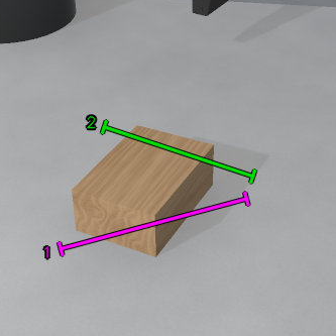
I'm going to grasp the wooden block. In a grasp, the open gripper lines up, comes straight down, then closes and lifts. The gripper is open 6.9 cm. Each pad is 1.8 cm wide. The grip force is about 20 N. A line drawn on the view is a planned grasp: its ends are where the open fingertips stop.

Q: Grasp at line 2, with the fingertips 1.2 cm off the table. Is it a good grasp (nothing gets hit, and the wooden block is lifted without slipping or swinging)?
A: Yes.
